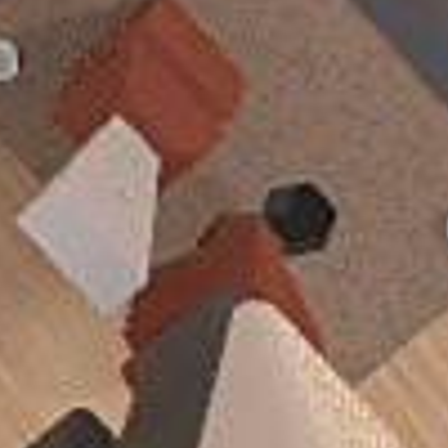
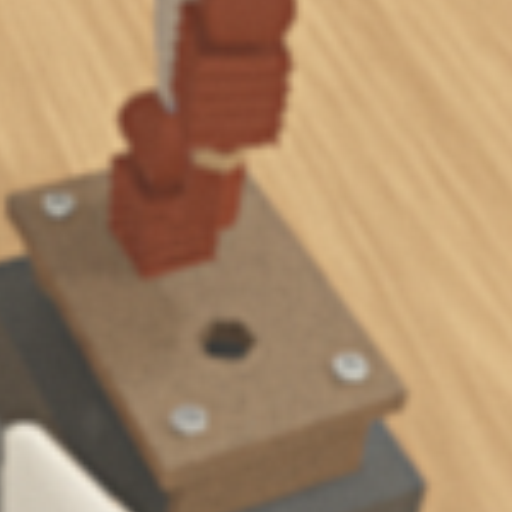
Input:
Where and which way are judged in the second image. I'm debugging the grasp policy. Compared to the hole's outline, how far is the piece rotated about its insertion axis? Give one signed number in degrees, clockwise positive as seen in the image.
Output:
15°
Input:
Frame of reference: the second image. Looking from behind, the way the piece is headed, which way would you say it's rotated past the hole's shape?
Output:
Clockwise.
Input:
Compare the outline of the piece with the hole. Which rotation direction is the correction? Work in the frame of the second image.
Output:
Counterclockwise
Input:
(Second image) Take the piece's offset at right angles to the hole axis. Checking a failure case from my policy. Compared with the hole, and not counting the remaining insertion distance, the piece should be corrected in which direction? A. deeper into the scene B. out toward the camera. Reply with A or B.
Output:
B
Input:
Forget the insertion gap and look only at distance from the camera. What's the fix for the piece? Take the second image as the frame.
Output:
Move it toward the camera.
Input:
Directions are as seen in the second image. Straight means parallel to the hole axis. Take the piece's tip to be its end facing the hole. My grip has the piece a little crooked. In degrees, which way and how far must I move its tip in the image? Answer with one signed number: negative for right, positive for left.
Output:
-2°
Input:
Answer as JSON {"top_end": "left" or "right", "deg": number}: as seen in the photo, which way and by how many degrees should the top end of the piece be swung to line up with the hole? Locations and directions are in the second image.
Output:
{"top_end": "left", "deg": 2}
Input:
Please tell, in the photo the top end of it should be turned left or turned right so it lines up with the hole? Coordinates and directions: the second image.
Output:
left
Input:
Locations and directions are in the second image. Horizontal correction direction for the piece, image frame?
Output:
right
